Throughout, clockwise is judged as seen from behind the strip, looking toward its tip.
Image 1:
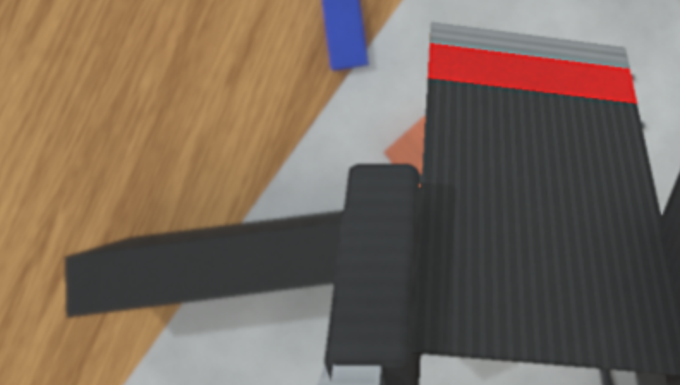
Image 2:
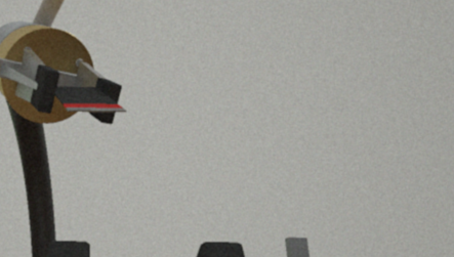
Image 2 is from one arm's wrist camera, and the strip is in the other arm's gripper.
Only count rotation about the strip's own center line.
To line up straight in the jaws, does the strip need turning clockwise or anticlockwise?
Anticlockwise
